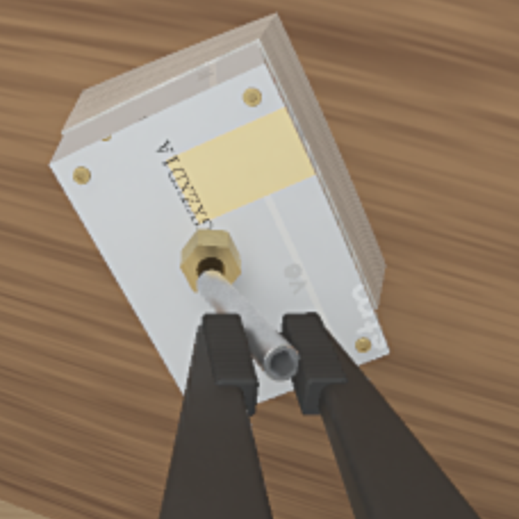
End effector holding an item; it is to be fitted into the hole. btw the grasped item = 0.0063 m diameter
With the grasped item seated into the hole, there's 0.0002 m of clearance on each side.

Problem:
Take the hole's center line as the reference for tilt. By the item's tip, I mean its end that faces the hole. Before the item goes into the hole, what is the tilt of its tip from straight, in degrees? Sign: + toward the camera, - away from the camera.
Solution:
-13°
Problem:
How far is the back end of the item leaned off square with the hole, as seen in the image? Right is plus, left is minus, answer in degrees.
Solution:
13°
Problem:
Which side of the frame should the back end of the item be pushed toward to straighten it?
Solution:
Left
